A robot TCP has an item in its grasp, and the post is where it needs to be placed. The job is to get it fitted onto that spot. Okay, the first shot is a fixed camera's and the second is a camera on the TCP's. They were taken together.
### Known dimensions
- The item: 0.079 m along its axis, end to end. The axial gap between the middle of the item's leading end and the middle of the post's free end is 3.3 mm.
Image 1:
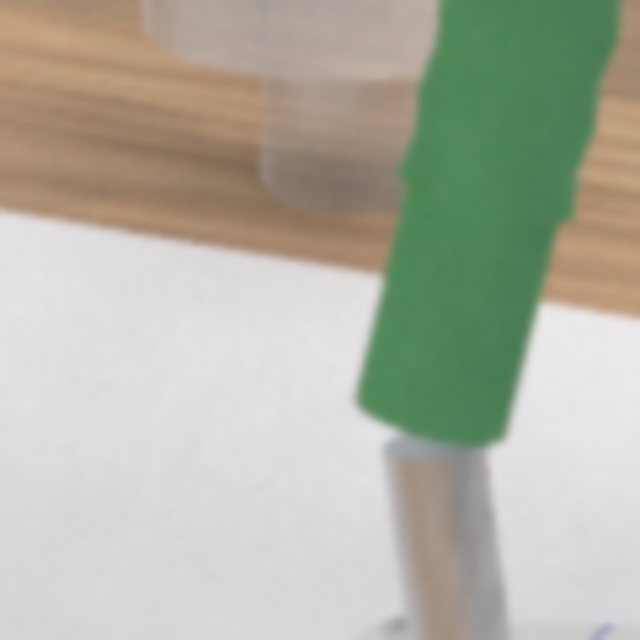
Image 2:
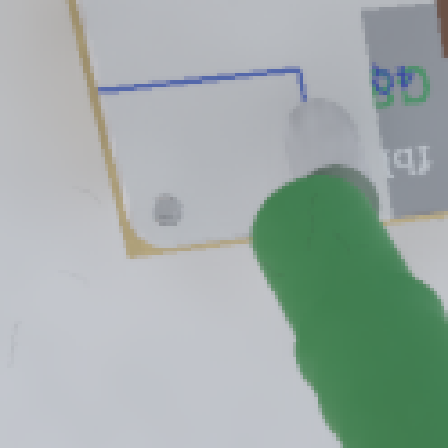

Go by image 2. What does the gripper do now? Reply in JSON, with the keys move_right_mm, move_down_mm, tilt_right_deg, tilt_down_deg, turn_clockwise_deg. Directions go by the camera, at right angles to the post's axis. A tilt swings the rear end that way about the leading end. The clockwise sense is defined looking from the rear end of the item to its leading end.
{"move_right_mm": 3.3, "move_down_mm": -1.7, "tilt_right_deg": -12, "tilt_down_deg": -17, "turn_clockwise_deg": 0}
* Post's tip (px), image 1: (433, 442)
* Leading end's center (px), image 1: (429, 420)
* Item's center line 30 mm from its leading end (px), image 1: (505, 114)
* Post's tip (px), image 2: (338, 206)
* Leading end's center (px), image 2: (313, 230)
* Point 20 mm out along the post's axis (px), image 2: (349, 254)
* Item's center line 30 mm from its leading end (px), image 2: (395, 381)
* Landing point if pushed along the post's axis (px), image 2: (311, 223)
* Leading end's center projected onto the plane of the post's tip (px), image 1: (433, 454)
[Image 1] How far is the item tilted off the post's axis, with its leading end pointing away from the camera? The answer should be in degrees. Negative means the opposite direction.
-2
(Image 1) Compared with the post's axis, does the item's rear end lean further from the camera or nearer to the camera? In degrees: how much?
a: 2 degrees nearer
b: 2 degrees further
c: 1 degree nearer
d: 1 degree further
b
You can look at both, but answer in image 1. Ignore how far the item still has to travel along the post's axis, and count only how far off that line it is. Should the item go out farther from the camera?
Yes
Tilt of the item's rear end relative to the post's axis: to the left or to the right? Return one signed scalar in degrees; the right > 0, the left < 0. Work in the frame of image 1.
21
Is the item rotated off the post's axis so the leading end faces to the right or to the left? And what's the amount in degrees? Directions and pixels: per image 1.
Left, 21 degrees
